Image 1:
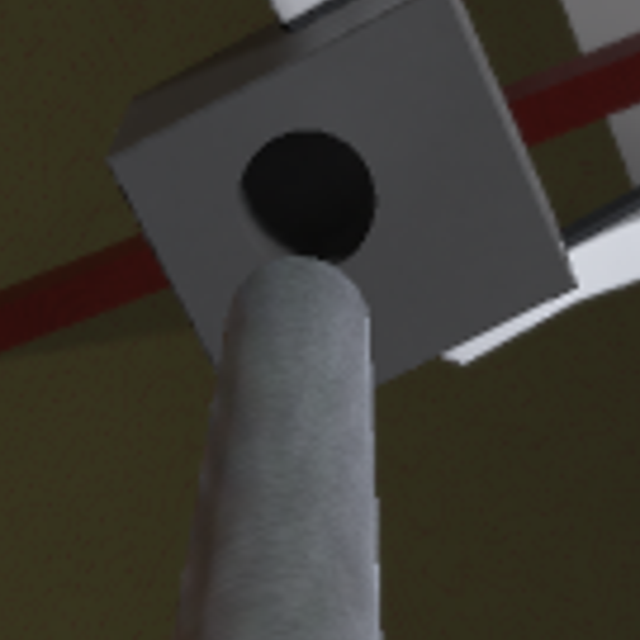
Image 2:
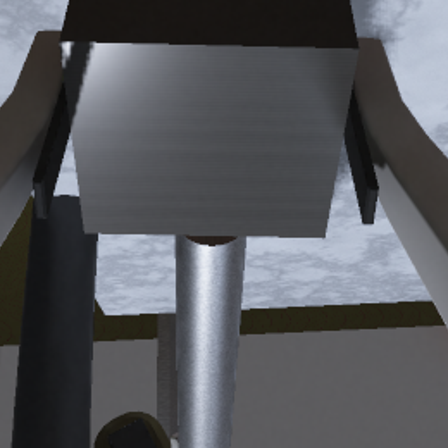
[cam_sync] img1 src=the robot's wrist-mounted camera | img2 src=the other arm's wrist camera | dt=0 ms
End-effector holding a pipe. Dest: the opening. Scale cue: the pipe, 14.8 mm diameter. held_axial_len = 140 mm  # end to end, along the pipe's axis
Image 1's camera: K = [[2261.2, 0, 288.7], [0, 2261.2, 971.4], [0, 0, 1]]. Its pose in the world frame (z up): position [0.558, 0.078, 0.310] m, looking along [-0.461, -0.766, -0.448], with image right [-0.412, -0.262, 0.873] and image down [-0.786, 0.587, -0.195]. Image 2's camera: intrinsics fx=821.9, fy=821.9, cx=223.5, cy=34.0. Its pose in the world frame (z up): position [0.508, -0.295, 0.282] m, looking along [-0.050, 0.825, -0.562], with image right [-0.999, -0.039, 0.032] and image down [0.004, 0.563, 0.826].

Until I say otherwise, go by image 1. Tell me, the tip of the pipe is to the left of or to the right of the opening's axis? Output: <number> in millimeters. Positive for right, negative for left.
-0.5
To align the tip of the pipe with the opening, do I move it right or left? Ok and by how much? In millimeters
0.5 mm right
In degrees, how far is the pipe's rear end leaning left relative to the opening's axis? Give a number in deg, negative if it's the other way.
0
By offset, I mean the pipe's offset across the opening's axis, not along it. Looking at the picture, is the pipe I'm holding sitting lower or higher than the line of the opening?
lower
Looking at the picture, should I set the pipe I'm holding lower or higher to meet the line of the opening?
higher
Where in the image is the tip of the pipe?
[297, 329]
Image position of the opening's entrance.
[306, 202]
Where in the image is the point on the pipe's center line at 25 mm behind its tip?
[292, 402]
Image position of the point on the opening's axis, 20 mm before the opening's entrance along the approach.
[303, 244]
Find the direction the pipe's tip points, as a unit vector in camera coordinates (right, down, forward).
[0.02, -0.51, 0.86]
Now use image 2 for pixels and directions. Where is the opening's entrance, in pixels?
[183, 123]
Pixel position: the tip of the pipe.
[211, 215]
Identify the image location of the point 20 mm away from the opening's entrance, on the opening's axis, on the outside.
[183, 196]
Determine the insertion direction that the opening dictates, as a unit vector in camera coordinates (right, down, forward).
[0.03, -0.76, -0.65]
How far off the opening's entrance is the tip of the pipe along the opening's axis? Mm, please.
29.6 mm
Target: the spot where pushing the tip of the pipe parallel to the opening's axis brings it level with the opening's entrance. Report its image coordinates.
[214, 111]
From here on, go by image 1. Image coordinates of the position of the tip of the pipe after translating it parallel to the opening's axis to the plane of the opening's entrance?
[302, 259]
